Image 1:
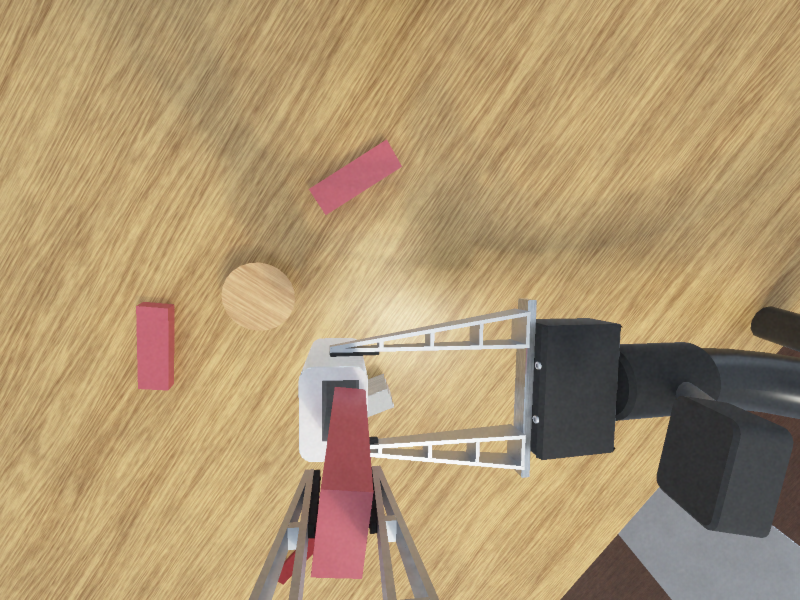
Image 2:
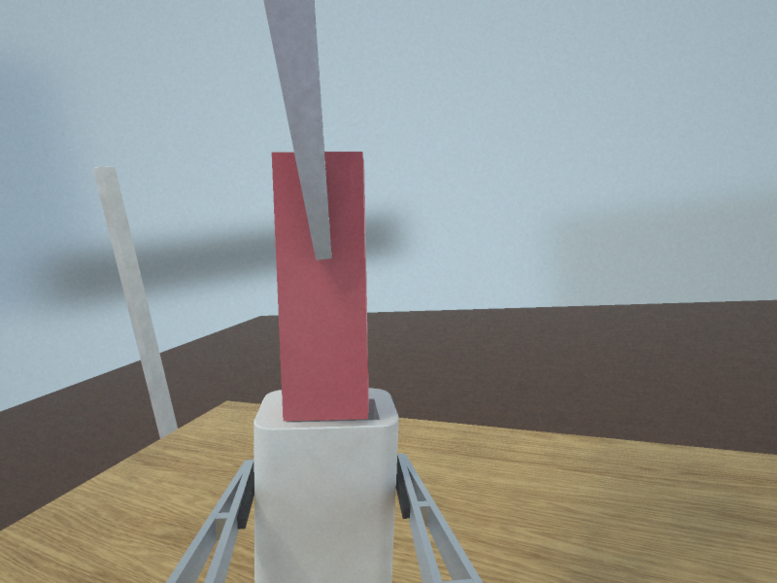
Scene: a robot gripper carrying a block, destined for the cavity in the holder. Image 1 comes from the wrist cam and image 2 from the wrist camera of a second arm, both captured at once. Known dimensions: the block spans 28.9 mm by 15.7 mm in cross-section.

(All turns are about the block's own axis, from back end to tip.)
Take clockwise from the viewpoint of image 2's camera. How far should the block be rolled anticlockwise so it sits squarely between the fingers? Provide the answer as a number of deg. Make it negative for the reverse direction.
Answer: +6
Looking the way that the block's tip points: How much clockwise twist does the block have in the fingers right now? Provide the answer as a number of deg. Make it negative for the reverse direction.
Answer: +6
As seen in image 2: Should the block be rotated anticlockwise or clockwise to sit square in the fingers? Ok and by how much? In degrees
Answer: 6° anticlockwise
